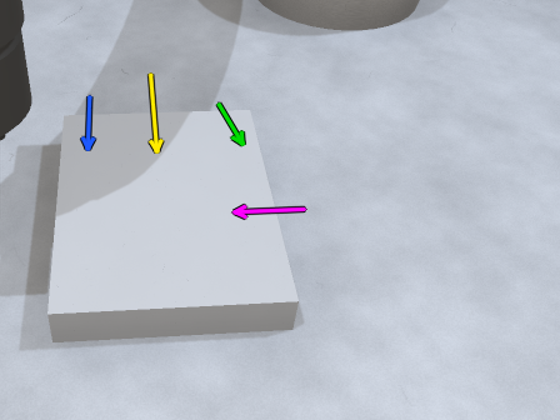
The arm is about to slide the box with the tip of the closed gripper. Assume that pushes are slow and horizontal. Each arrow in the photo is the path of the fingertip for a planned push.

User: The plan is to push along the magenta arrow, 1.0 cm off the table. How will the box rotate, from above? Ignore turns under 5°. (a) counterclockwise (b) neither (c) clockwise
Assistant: b
